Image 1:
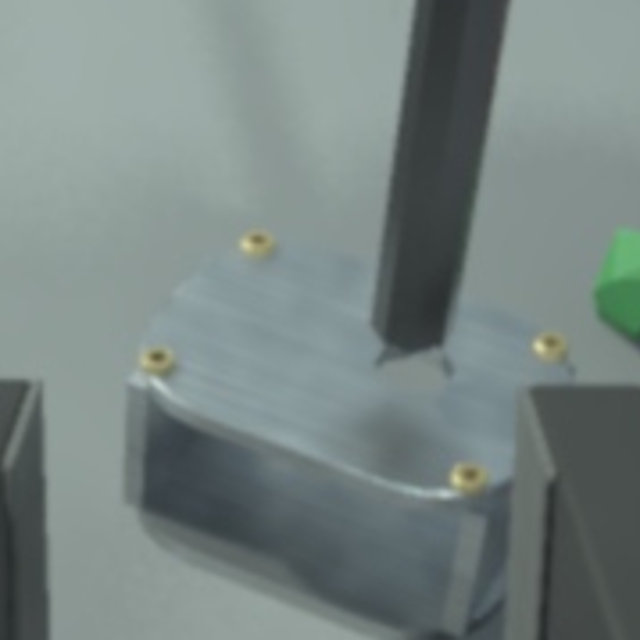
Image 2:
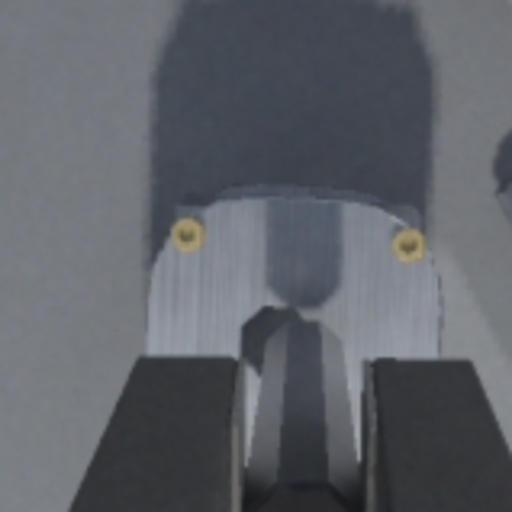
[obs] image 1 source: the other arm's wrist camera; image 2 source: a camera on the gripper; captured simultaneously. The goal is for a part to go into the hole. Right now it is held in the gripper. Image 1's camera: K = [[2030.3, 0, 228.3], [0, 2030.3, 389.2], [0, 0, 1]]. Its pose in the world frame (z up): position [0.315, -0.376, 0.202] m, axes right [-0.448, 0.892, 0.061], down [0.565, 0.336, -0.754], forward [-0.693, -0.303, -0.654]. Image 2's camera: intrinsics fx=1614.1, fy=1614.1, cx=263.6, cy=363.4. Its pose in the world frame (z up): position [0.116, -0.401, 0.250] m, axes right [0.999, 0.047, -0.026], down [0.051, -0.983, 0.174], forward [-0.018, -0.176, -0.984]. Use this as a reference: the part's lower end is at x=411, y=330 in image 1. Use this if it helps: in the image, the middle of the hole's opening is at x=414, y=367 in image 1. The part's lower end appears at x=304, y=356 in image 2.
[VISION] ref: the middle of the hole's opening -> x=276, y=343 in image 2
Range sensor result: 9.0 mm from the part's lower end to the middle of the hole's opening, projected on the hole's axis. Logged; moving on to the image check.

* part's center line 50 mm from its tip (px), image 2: x=303, y=438
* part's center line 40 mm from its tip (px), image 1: x=452, y=65
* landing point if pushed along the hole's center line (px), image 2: x=304, y=345

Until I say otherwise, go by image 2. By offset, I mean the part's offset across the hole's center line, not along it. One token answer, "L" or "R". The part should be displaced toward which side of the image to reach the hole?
L

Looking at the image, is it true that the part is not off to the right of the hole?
No
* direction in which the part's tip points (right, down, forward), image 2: [0.03, -0.17, 0.98]
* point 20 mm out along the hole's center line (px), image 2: x=273, y=369
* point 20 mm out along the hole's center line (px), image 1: x=433, y=247
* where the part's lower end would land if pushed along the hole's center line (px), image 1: x=403, y=383

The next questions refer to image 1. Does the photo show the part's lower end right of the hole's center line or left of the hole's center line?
left

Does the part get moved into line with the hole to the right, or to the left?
right
